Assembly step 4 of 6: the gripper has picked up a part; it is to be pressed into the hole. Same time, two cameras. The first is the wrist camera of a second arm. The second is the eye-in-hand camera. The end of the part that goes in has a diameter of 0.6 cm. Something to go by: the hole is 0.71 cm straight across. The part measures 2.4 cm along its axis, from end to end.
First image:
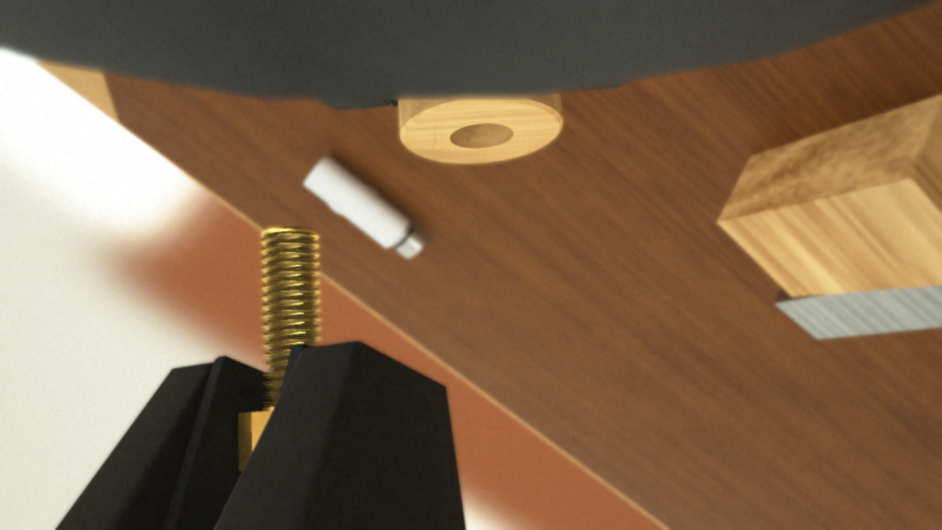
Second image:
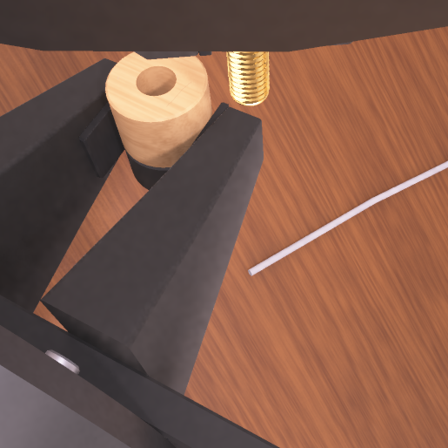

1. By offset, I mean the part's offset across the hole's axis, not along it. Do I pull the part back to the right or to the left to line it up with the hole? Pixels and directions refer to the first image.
right
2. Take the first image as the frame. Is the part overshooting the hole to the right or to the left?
left
